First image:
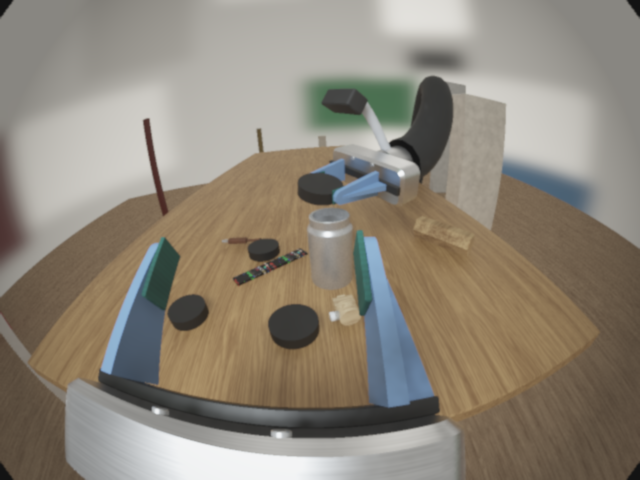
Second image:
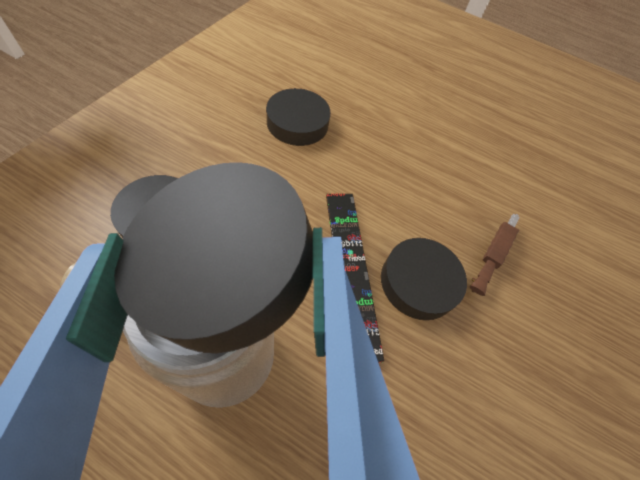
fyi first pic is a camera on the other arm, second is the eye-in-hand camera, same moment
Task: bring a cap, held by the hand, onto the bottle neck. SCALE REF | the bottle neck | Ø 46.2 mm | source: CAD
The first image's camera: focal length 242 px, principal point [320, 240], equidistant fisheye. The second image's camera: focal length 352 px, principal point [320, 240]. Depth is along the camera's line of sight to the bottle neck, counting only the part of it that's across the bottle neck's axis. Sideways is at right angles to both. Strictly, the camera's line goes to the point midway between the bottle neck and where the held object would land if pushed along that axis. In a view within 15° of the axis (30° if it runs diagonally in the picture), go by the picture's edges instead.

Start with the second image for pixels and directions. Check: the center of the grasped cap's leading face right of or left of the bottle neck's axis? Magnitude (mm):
right, 13.4 mm
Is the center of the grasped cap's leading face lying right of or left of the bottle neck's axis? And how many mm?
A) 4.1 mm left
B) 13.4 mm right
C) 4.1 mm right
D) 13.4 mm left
B
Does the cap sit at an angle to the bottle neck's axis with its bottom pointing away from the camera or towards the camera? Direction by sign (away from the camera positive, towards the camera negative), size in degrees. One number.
-8
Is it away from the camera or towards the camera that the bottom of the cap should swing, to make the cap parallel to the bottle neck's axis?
away
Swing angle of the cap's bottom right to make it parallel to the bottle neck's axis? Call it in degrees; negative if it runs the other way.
-15
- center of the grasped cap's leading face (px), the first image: [319, 193]
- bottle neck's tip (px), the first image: [329, 214]
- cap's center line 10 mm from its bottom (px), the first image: [320, 185]
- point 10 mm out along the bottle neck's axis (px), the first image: [328, 206]
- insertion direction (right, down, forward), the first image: [0.06, 0.89, 0.46]
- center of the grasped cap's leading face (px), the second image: [230, 263]
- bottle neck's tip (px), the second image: [194, 296]
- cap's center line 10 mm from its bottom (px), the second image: [215, 246]
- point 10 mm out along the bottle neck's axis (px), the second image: [188, 285]
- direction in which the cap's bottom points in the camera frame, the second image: [0.18, 0.50, 0.85]
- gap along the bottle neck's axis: 22.2 mm
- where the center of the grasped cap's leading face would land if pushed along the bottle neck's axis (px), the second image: [237, 291]
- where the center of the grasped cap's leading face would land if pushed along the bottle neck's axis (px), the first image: [320, 211]
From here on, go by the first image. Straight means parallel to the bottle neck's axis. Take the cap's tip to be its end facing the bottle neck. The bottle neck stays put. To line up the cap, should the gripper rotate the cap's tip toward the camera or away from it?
Rotate the tip 14° toward the camera.
